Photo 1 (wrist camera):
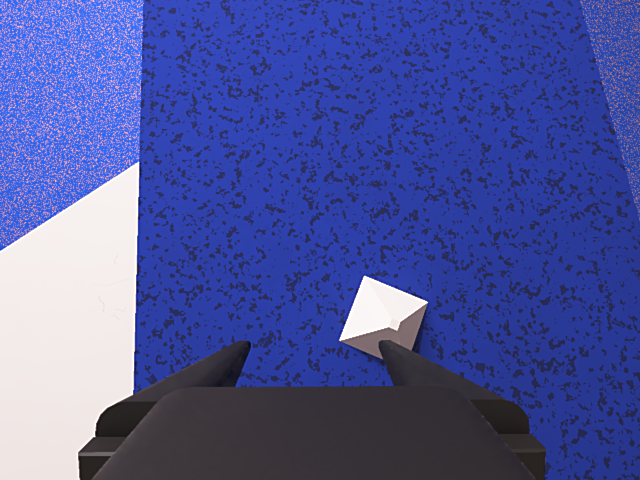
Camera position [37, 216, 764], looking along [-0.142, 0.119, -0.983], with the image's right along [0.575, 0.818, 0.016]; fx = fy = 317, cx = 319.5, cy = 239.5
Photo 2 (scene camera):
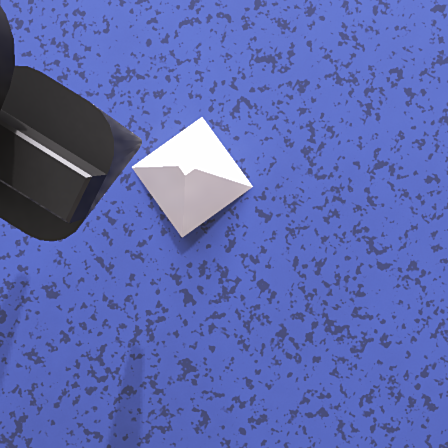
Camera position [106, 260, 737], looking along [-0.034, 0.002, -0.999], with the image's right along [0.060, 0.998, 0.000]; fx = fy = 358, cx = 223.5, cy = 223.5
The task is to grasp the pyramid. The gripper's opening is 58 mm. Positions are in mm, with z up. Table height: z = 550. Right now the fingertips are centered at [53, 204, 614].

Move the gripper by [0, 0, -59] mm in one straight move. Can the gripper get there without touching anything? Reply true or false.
false
